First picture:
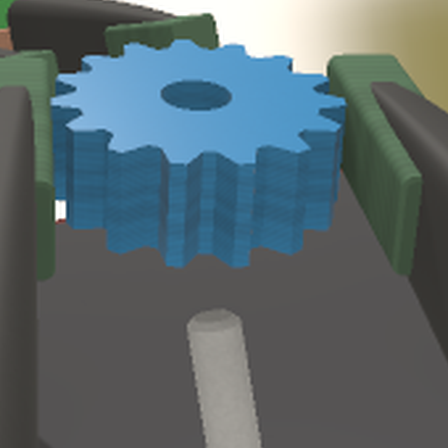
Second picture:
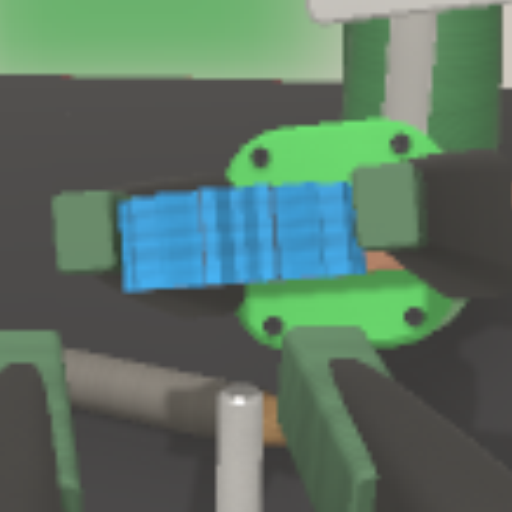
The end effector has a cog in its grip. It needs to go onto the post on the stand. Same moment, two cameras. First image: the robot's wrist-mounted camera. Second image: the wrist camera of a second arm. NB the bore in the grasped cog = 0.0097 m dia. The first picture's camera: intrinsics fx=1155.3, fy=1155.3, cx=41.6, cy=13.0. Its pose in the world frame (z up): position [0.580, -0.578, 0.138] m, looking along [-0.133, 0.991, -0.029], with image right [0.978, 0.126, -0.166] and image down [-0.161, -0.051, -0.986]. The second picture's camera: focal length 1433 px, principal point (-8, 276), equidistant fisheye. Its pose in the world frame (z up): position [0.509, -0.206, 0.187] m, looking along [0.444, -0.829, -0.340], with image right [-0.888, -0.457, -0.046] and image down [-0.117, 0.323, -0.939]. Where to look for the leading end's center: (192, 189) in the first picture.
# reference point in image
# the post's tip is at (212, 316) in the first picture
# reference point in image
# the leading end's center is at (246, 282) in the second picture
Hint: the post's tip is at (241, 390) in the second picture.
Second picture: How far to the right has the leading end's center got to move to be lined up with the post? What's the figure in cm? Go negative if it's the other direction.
0.0
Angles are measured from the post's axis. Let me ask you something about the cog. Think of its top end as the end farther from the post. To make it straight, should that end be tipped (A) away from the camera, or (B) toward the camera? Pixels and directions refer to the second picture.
B
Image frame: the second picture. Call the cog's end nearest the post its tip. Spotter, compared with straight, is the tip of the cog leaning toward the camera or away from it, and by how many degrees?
Toward the camera, 20.7°
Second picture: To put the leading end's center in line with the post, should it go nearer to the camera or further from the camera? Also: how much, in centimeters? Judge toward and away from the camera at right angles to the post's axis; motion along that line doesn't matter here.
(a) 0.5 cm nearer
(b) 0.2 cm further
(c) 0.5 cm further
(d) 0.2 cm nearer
d
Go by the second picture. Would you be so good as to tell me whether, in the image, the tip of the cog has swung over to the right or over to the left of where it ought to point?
It has swung 5.0° over to the right.
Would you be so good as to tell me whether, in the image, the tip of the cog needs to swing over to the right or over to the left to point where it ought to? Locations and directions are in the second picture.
It needs to swing 5.0° over to the left.
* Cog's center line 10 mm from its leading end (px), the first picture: (194, 125)
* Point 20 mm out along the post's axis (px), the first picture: (189, 178)
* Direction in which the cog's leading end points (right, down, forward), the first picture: [0.01, 0.93, 0.36]
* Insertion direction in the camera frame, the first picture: [0.17, 0.99, 0.03]
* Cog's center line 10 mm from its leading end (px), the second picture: (241, 222)
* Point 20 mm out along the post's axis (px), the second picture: (243, 279)
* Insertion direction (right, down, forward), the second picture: [0.05, 0.94, 0.34]
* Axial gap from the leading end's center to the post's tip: 1.9 cm
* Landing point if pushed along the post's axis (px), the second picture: (243, 386)
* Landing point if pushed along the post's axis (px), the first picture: (213, 320)
